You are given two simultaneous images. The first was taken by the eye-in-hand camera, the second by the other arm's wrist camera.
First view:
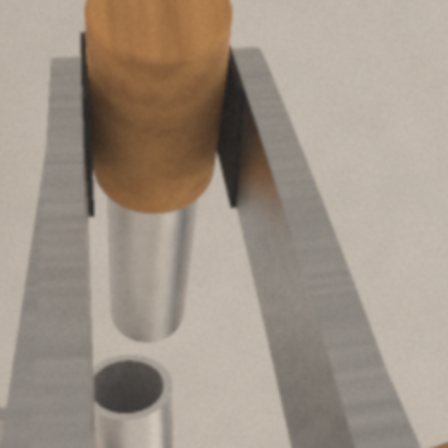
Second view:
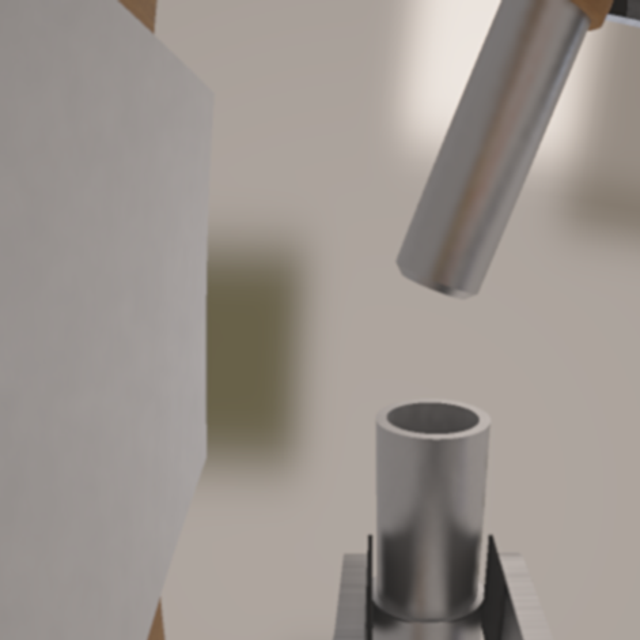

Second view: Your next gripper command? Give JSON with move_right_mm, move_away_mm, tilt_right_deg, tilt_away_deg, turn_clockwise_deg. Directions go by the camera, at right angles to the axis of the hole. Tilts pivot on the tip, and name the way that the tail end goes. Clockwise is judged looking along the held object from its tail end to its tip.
{"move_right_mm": 0.5, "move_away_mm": -5.1, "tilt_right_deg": -20, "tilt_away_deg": -2, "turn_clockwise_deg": 0}
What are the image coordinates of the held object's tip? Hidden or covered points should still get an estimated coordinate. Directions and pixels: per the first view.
x=147, y=313
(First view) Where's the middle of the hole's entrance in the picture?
x=127, y=386
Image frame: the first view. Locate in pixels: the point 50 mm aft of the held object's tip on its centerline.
x=153, y=173
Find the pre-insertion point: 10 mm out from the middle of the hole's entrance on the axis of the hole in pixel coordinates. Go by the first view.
x=124, y=355
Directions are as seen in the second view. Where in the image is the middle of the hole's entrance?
x=433, y=417
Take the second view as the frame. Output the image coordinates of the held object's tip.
x=433, y=286
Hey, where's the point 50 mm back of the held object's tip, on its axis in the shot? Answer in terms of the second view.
x=543, y=18
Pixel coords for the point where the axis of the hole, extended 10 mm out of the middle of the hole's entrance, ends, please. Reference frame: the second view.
x=434, y=360
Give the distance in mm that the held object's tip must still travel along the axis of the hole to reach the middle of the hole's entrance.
21.7 mm
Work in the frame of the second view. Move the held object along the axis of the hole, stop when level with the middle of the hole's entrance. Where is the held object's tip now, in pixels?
x=430, y=407
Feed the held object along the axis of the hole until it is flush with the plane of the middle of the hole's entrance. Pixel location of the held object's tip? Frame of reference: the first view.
x=150, y=383
